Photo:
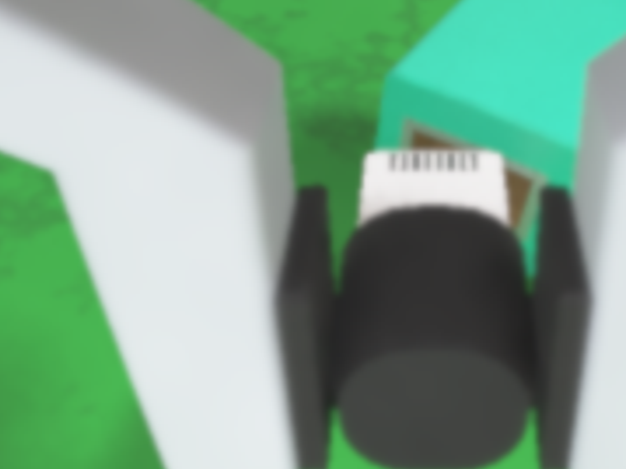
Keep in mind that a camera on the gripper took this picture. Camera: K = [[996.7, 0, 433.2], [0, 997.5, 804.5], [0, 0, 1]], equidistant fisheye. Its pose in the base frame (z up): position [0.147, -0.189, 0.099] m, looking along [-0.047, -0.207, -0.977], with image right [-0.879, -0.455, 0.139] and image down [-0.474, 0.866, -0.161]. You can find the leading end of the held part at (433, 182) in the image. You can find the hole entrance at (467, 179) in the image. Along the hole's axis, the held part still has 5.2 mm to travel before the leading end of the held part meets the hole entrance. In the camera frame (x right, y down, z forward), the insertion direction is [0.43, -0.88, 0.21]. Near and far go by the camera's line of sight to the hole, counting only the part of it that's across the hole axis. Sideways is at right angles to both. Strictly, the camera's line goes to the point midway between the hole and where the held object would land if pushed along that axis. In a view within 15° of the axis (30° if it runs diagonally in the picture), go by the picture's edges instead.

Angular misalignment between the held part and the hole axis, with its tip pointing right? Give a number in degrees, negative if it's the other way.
-17
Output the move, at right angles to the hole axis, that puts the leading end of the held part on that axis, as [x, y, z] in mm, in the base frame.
[-1.5, 0.0, -3.1]
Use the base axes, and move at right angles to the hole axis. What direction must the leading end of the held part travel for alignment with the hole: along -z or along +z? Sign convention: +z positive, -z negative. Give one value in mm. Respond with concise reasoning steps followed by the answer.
Move right ≈ 2.3 mm, along [-0.96, -0.03, -0.28]
Move farther from the camera ≈ 2.5 mm, along [0.28, 0.01, -0.96]
z: 2.3 × -0.28 + 2.5 × -0.96 = -3.0 mm
Final answer: -3.0
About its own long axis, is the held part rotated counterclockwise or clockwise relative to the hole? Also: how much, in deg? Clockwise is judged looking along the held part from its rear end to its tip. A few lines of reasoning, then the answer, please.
Across its tip, its midline runs from (368, 183) to (498, 183)
Matched to the hole, that would run from (369, 172) to (496, 193)
So it's rolled about 12° counterclockwise
Final answer: counterclockwise, 12°
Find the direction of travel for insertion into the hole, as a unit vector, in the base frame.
[0.03, -1.00, 0.00]
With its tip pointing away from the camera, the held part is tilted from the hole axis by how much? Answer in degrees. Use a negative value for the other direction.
23
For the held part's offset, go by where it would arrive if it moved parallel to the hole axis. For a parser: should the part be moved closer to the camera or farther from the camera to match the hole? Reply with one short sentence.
It should be moved farther from the camera.
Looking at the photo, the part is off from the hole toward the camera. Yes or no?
Yes
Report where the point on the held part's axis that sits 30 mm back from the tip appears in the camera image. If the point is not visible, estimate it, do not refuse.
(433, 386)
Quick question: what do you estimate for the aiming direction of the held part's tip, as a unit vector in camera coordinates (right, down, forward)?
[0.00, -0.90, 0.44]
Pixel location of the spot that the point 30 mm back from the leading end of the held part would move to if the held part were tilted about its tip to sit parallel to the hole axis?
(263, 419)
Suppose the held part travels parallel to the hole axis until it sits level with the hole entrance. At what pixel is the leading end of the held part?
(457, 151)
